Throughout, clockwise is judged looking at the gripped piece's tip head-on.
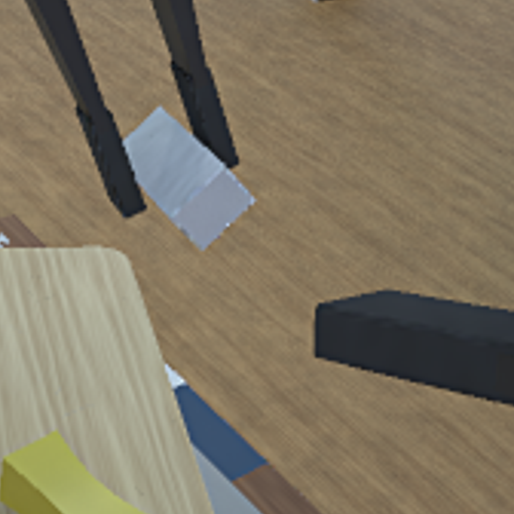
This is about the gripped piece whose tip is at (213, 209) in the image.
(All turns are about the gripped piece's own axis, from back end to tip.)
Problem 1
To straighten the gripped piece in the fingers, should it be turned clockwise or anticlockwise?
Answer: clockwise
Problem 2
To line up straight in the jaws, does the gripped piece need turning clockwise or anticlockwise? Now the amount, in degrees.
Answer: clockwise, 21°
